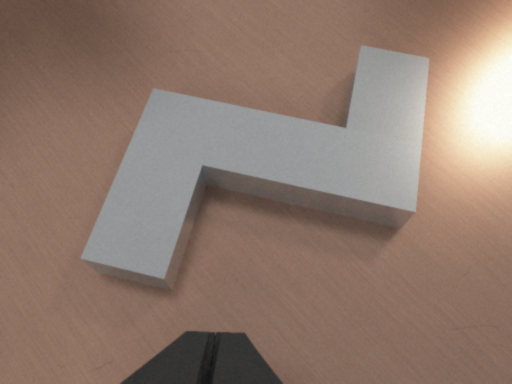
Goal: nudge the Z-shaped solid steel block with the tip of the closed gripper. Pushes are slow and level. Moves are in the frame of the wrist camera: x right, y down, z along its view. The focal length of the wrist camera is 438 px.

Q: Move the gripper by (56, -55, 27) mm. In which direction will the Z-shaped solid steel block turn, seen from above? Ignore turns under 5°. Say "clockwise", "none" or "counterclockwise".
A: counterclockwise

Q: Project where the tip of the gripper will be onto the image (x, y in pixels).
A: (378, 175)

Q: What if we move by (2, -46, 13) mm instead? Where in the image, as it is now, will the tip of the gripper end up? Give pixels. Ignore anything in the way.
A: (226, 200)
